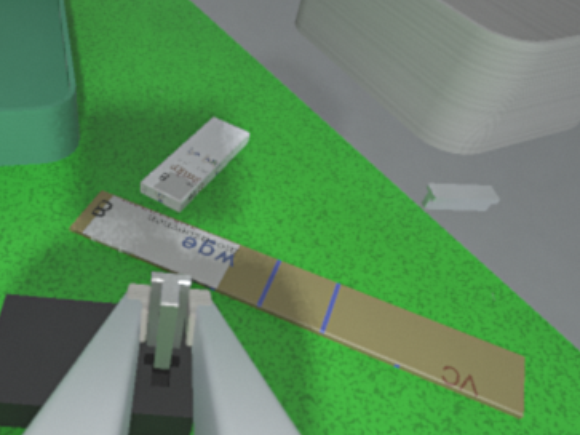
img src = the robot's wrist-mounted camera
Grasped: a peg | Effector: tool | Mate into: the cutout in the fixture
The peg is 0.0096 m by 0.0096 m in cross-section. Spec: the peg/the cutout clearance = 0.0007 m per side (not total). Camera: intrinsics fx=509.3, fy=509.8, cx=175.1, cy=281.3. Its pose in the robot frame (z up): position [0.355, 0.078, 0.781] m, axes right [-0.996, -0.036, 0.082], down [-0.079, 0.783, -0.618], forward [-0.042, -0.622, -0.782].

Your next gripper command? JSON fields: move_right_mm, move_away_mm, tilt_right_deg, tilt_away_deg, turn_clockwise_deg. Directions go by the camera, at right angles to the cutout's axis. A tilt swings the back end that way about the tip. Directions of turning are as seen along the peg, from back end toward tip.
{"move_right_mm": 0.1, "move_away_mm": 0.3, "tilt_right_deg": 0, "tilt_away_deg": 0, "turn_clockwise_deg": 0}
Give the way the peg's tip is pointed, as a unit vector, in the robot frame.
[0.00, 0.00, -1.00]
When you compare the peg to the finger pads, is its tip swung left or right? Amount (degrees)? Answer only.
0°
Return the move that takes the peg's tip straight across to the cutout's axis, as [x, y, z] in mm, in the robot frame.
[-0.1, -0.3, 0.0]
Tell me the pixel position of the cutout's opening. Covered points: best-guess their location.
(161, 370)
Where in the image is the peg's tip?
(162, 353)
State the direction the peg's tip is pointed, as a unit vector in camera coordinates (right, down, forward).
[-0.08, 0.62, 0.78]
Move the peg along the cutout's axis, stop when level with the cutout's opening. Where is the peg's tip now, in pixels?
(160, 371)
